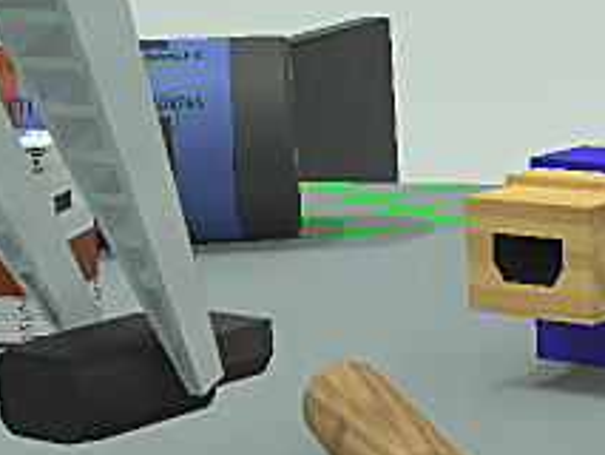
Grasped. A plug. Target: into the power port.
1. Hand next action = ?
It's lined up and straight, so push it straight in.

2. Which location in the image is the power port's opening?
[527, 260]

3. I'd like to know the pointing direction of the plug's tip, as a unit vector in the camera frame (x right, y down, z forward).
[0.57, -0.27, 0.78]

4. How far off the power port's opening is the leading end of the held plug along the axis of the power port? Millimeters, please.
86.8 mm

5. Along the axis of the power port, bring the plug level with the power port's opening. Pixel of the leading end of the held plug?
[527, 260]

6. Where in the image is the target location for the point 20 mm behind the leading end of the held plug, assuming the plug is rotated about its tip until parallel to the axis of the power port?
[156, 364]
